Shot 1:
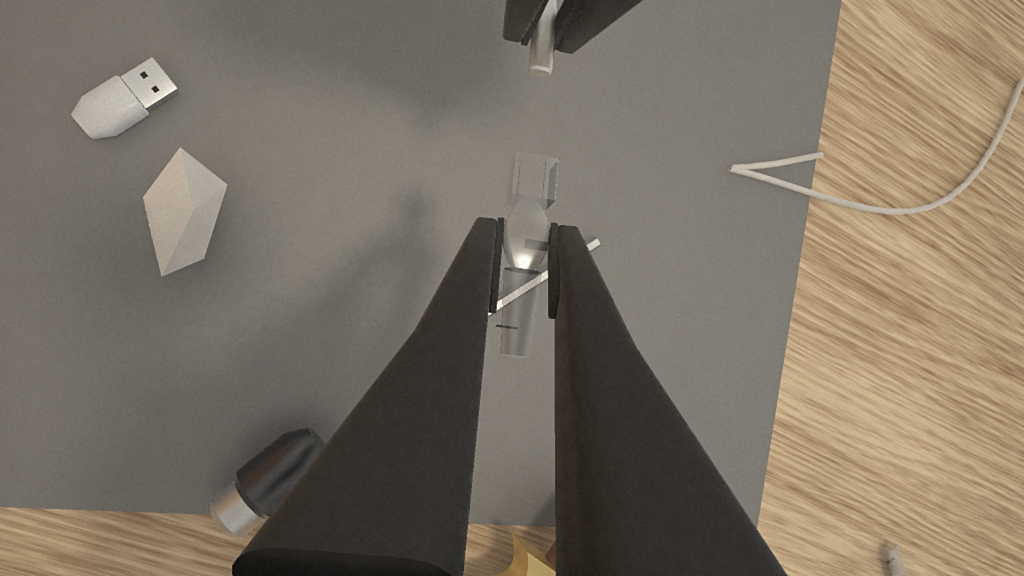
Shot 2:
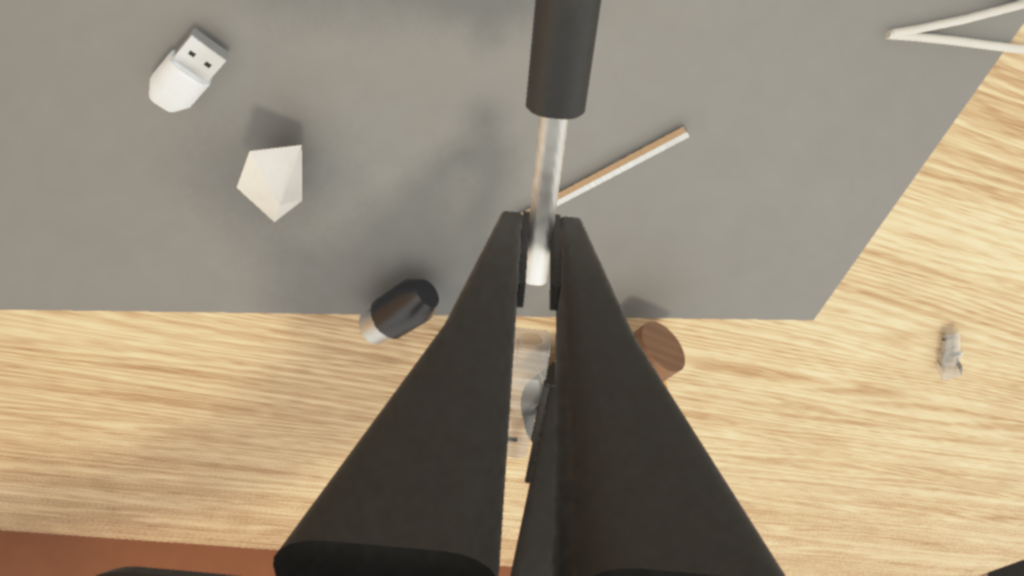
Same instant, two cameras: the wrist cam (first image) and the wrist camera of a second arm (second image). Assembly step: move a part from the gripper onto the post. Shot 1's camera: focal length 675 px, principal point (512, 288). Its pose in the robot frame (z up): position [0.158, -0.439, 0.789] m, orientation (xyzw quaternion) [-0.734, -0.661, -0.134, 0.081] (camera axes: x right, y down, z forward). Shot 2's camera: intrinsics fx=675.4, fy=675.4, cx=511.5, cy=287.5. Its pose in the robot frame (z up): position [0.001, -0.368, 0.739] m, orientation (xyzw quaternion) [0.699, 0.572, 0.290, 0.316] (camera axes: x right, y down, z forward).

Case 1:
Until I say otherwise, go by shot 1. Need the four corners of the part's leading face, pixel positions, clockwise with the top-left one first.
(516, 149), (559, 157), (549, 170), (507, 162)
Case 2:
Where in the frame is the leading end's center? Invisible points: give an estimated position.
(533, 160)
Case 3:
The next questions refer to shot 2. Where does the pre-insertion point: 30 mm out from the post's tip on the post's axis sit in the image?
(523, 375)
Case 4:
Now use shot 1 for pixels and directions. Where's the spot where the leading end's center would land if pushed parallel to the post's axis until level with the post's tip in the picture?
(539, 81)
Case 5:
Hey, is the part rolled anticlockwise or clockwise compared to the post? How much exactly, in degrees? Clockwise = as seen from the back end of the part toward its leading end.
0°
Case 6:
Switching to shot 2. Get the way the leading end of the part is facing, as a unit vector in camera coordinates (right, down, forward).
[0.08, -0.79, -0.61]
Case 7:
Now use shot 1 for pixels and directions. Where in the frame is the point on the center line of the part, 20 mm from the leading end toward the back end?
(525, 242)
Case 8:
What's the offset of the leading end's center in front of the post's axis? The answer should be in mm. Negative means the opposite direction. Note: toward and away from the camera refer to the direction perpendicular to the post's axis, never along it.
-4
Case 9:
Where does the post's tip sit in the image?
(539, 73)
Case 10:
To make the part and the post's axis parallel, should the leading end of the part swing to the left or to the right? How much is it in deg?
left, 1°
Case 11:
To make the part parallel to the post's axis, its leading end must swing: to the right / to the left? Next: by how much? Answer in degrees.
left, 1°
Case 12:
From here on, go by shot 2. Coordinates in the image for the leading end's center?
(530, 338)
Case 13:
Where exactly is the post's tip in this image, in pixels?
(534, 281)
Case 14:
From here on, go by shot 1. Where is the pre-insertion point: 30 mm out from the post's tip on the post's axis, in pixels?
(530, 192)
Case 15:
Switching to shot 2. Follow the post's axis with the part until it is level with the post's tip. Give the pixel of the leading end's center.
(538, 273)
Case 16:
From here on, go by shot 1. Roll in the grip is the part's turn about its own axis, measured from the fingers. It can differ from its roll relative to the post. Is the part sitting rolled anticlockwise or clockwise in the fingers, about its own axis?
clockwise
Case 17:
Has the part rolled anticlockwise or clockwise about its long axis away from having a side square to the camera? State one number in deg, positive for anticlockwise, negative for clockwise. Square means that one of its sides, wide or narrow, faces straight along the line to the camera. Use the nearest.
-13
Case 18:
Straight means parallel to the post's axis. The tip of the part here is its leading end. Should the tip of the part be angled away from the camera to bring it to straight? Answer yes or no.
yes
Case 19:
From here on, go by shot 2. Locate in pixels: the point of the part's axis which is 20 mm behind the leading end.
(523, 392)
